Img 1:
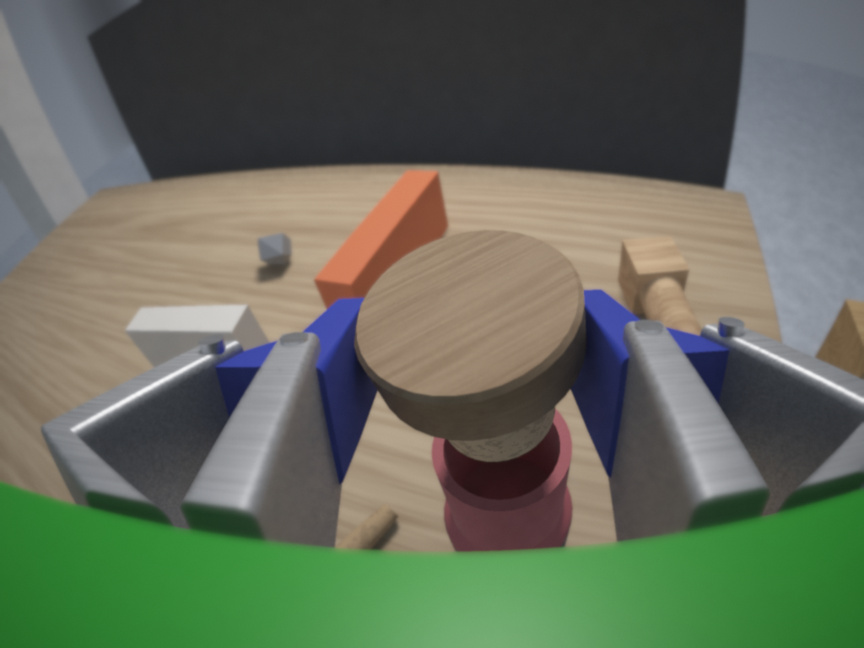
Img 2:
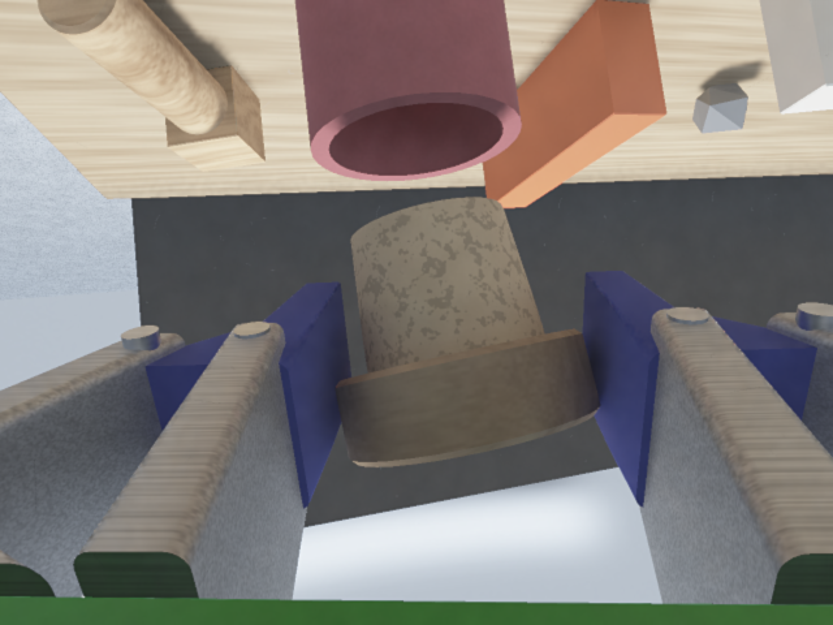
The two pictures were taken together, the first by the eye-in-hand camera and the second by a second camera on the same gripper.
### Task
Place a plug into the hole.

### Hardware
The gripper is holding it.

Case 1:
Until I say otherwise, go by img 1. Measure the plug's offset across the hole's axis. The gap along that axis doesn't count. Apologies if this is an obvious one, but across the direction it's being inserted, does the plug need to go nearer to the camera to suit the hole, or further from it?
nearer
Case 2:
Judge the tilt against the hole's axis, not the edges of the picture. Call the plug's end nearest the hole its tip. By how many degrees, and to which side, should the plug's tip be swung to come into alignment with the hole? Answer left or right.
5.8 degrees, left
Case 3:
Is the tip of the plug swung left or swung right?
It's swung right.
